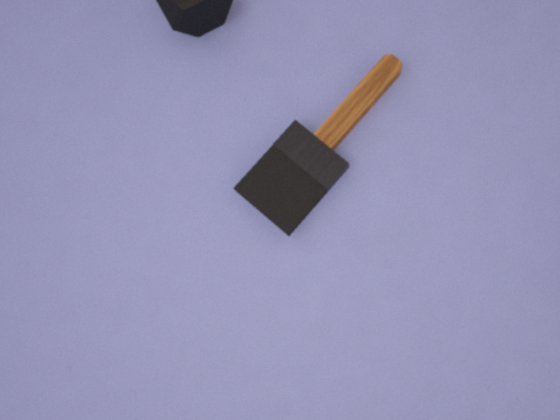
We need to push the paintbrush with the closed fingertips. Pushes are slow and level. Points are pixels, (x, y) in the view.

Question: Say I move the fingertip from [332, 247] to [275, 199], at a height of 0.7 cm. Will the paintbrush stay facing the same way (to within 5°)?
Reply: No
